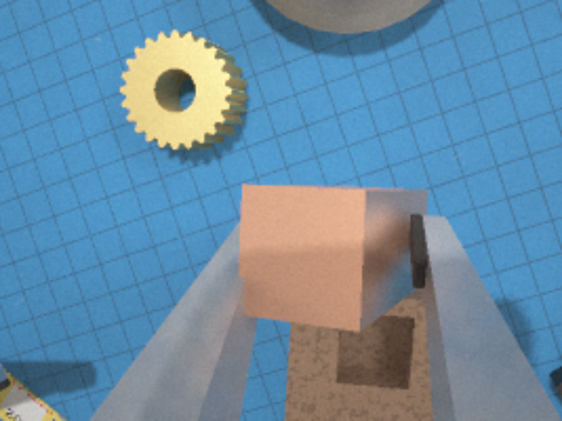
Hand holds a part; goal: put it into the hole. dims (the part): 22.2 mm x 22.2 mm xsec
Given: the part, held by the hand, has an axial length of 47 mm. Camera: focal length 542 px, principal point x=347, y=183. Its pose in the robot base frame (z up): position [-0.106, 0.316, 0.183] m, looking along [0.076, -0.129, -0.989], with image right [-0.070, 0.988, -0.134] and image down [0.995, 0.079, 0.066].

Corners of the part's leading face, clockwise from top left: x=340, y=186, x=428, y=189, x=424, y=283, x=337, y=274
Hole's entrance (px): x=375, y=350
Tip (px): x=381, y=233
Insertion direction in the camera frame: [0.05, -0.07, 1.00]
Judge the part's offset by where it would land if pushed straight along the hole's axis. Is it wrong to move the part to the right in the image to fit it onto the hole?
Yes
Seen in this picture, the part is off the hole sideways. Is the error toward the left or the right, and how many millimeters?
Toward the right, 1 mm
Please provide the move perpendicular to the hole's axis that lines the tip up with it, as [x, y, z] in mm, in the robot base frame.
[41.6, 1.7, -0.2]
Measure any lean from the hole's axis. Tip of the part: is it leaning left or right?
Right.
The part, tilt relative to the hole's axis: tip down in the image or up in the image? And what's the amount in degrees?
Down, 5 degrees
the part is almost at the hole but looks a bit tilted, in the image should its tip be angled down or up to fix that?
its tip should be angled up.
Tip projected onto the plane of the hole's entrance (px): x=379, y=216
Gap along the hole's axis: 31 mm
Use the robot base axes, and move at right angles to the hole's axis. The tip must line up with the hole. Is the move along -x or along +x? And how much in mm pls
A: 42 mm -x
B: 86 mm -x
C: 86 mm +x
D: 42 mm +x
D
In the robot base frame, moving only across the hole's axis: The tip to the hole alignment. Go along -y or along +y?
+y
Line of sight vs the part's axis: 17 degrees
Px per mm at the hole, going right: 3.3
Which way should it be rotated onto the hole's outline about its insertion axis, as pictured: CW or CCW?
CW
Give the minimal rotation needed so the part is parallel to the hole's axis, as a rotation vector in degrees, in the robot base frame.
[-18, 3, 0]
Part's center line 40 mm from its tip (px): x=315, y=250
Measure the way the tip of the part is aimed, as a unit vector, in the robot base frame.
[0.06, 0.23, -0.97]
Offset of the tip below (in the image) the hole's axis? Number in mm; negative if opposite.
-42
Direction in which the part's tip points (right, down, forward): [0.35, 0.01, 0.94]
